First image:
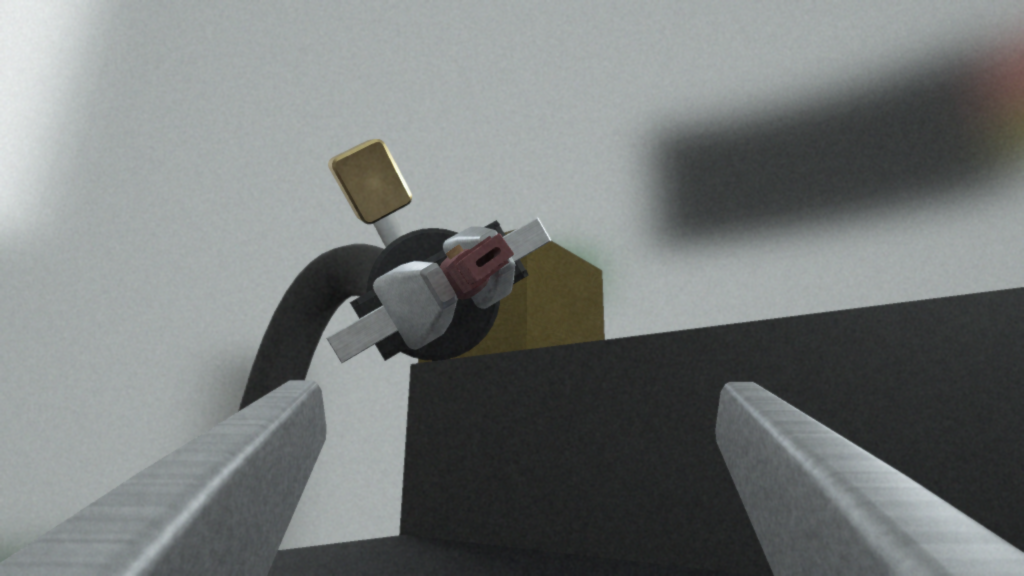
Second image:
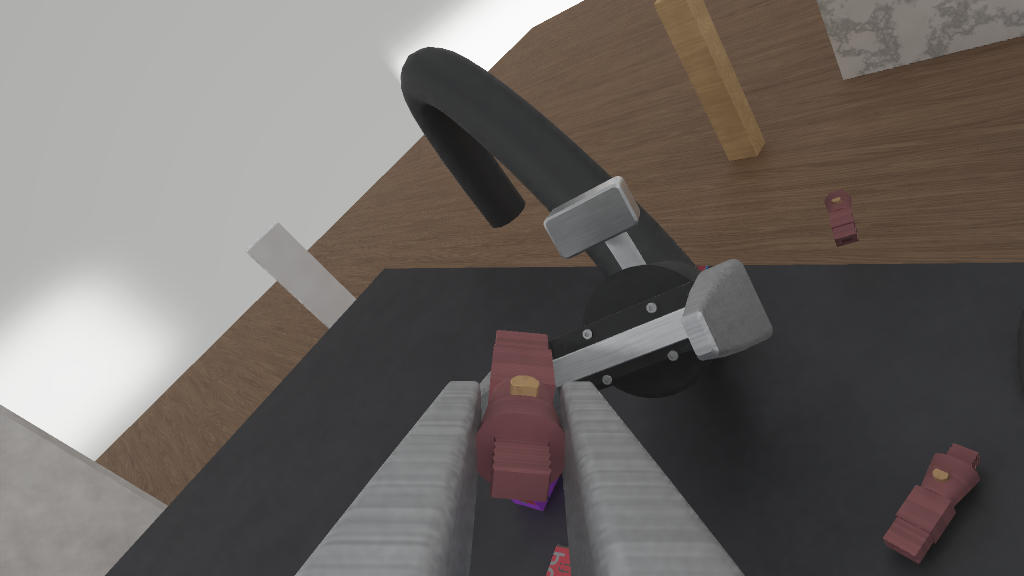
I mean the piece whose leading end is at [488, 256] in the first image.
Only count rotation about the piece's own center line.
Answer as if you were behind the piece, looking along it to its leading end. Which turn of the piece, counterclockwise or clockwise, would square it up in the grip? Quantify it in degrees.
counterclockwise, 5°

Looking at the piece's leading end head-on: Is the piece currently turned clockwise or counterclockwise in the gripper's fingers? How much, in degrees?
counterclockwise, 5°

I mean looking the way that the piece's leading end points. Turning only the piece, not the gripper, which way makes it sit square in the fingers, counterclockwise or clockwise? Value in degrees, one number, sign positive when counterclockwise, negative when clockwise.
+5
